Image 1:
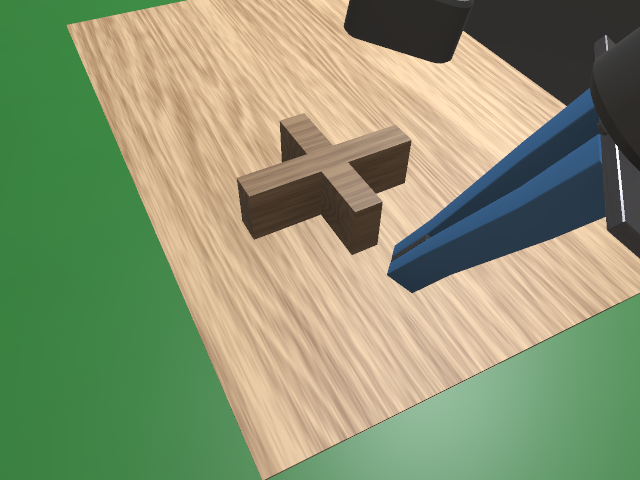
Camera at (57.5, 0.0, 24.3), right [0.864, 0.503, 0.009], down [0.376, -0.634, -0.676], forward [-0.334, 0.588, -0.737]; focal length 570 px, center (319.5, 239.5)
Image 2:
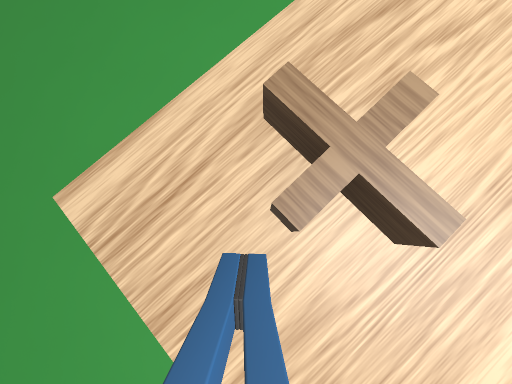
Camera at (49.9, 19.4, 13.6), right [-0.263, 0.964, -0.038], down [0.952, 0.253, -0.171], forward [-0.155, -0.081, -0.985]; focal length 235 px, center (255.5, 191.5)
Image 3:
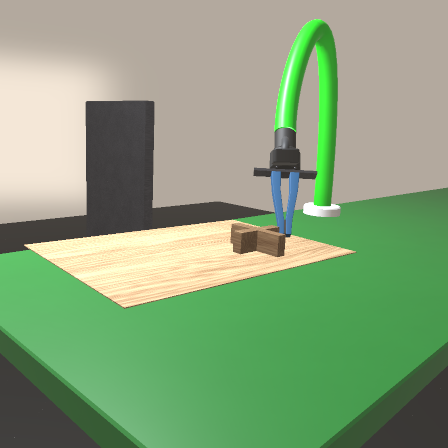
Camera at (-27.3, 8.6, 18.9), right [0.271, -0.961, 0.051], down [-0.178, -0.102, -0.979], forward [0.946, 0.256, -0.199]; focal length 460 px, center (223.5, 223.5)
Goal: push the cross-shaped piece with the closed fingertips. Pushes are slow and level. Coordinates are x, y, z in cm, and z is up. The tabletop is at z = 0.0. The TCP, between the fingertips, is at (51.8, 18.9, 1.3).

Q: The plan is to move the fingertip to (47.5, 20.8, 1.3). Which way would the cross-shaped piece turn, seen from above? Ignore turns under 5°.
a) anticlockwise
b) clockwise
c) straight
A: c

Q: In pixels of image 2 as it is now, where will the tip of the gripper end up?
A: (302, 196)
